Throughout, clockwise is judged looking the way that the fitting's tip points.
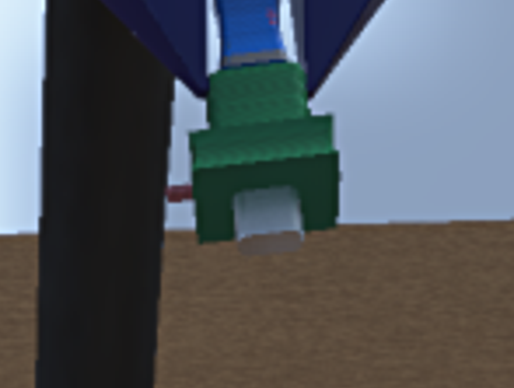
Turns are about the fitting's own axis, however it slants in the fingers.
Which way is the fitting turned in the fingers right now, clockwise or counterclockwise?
clockwise
